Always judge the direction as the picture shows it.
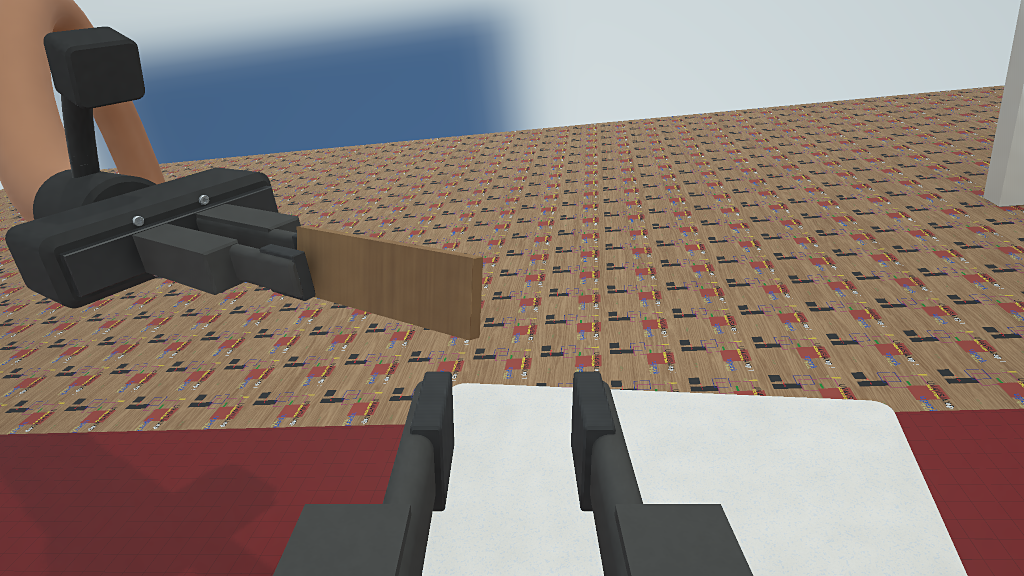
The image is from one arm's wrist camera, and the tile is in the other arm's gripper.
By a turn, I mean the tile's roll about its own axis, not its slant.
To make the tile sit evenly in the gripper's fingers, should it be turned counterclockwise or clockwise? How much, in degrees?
16 degrees counterclockwise
